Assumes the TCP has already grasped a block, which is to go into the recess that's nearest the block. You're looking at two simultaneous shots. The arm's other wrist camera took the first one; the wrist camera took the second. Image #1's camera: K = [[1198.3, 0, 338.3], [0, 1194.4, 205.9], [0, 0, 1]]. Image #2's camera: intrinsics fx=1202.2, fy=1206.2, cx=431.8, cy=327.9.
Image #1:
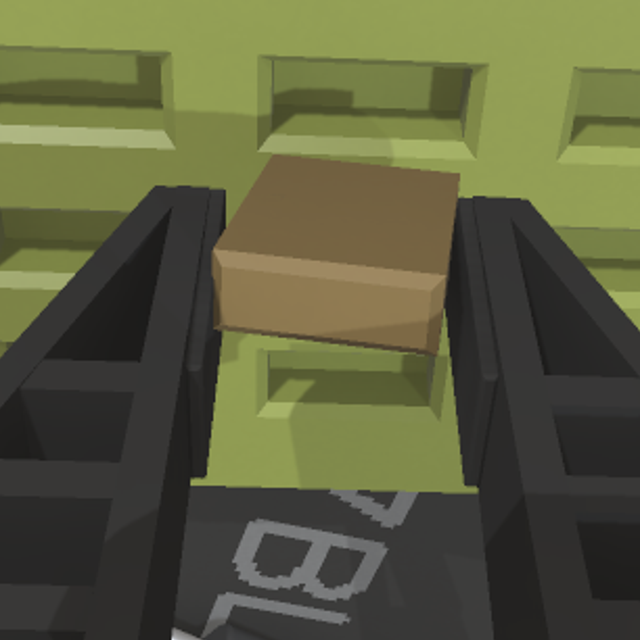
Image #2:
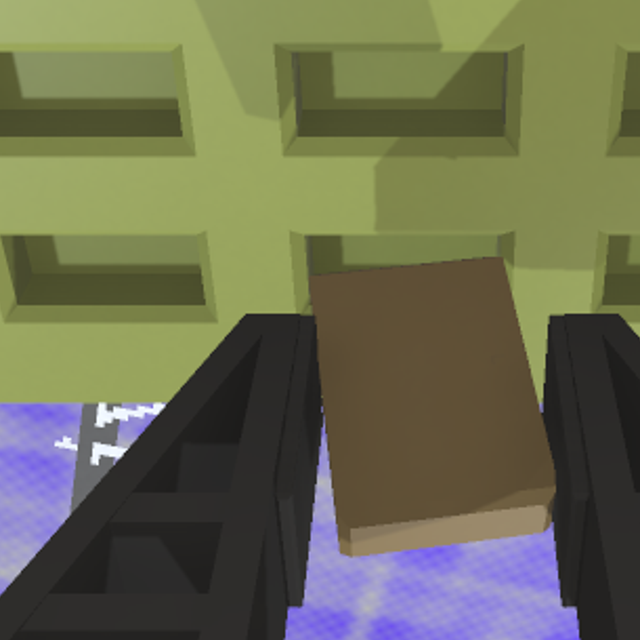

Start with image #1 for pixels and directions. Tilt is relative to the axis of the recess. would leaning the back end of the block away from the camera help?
yes
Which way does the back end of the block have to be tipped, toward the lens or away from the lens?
Away from the lens
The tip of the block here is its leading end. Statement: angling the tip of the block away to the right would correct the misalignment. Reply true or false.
false
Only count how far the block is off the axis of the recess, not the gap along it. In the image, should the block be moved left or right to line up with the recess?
Right
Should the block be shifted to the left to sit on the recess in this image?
No
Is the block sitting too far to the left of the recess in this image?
Yes
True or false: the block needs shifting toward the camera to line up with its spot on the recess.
True
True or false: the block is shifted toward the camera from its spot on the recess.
False
